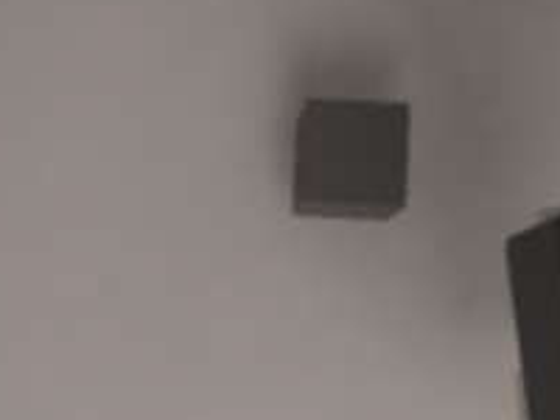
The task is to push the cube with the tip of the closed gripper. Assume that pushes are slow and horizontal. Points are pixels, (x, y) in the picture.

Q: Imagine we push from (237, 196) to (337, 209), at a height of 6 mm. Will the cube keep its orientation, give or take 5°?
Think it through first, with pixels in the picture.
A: In the picture, it goes mostly right.
The center of mass is at (348, 162). Projected to the push's height, it's at (345, 167).
The push's line passes below the center of mass.
Pushing right, below the center of mass, turns it counterclockwise.
Answer: No.
